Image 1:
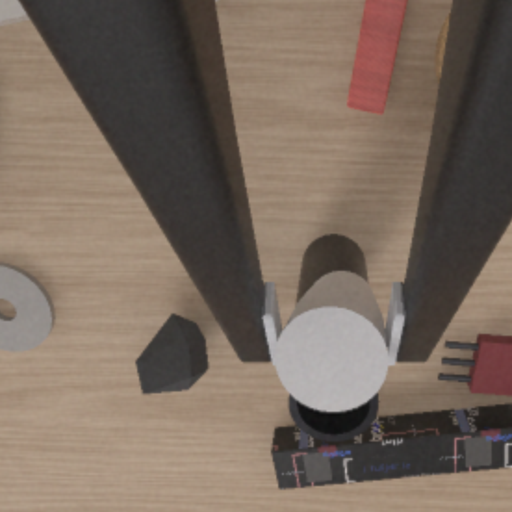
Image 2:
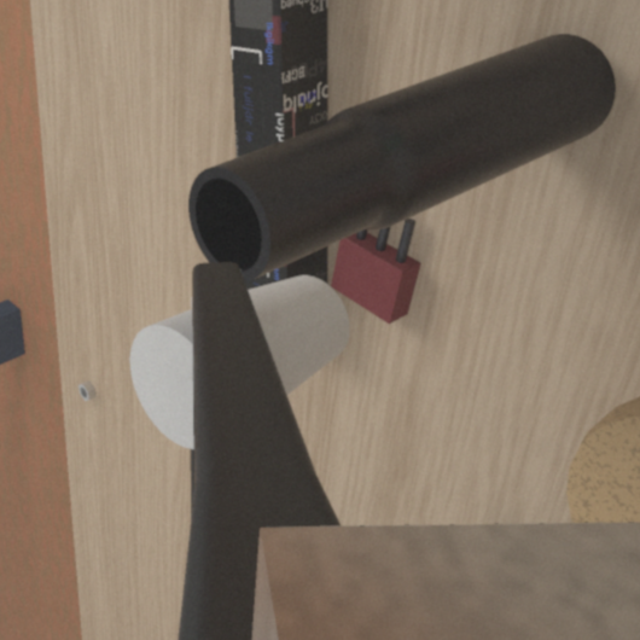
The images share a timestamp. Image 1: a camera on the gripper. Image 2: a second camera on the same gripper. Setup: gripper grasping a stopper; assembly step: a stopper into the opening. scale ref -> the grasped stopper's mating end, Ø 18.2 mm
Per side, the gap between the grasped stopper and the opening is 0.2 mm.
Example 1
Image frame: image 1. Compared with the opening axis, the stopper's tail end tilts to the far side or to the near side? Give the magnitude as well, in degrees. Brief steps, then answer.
Tip at (341, 304)
30 mm back along its center line: (331, 358)
If it were straight, that would be at (343, 369)
The difference has a component of 10.2 px to the near side
At about 5.19 px/mm, that's 10.2 / 5.19 = 2.0 mm
Its tail end leans asin(2.0 / 30) = 4° that way, so its tip points to the far side
So: 4° to the near side
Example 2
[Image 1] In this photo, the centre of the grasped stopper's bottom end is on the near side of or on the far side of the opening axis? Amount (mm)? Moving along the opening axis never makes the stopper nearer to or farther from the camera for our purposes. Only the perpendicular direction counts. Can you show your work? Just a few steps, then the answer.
Image 1: tip at (341, 304), opening at (333, 404)
Image 2: tip at (313, 317), opening at (227, 225)
Let g be the gap along the axis, d the offset away from image 1's camera, and s the offset to the right in image 1
s ≈ 2.1 mm
In image 1 it looks -21.6 mm out along the axis: 0.52 g + 0.86 d - 0.01 s = -21.6
In image 2 it looks -7.3 mm out along the axis: 0.8 g + 0.49 d + 0.35 s = -7.3
Solving: g = 8.5 mm, d = -30.2 mm
So: 30.2 mm to the near side
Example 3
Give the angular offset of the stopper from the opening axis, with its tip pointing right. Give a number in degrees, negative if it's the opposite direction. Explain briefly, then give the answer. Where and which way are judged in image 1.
Tip at (341, 304)
30 mm back along its center line: (331, 358)
If it were straight, that would be at (343, 369)
The difference has a component of 11.8 px left
At about 5.83 px/mm, that's 11.8 / 5.83 = 2.0 mm
Its tail end leans asin(2.0 / 30) = 4° that way, so its tip points right
So: 4
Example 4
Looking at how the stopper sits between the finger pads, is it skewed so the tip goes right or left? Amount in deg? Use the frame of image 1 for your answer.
4° right
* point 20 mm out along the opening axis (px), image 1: (333, 450)
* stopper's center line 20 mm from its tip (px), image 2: (227, 360)
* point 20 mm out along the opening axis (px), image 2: (144, 259)
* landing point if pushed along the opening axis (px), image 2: (349, 299)
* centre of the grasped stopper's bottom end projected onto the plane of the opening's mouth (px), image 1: (341, 289)
